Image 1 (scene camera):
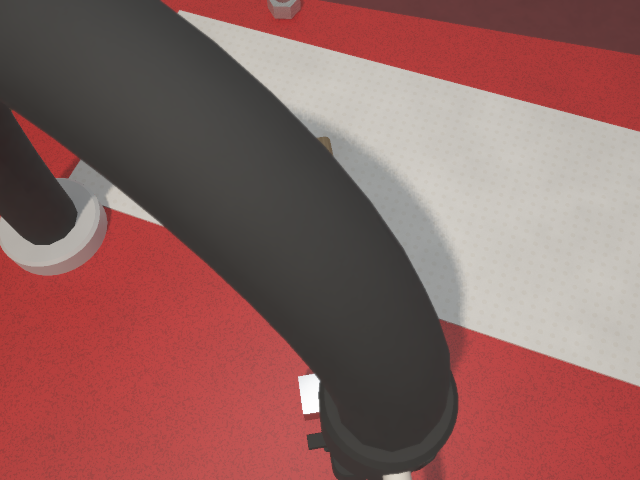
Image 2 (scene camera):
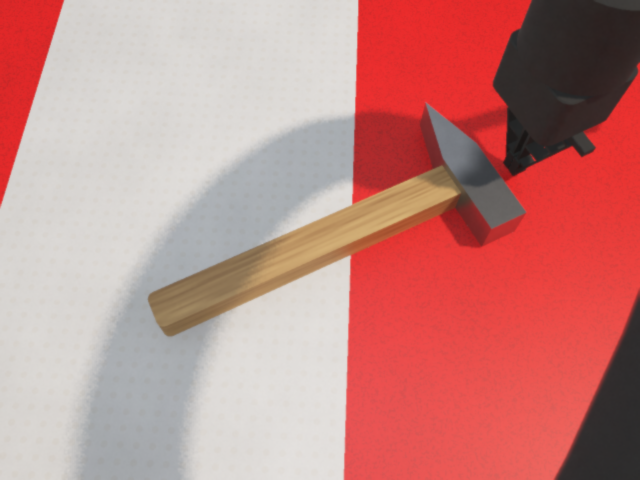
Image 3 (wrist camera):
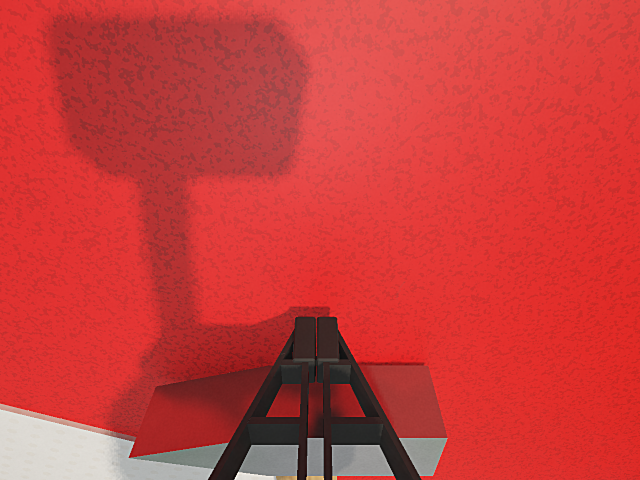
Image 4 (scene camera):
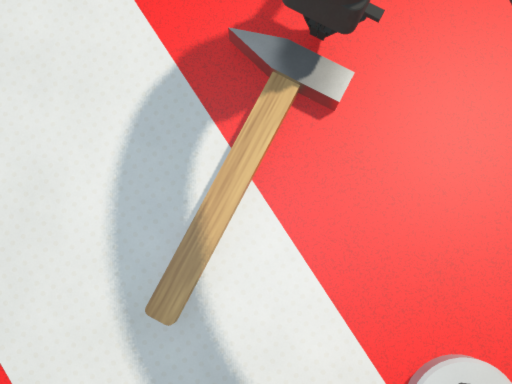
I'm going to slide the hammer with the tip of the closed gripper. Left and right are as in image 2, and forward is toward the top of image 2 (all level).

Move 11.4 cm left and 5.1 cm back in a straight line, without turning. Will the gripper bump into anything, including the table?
Yes
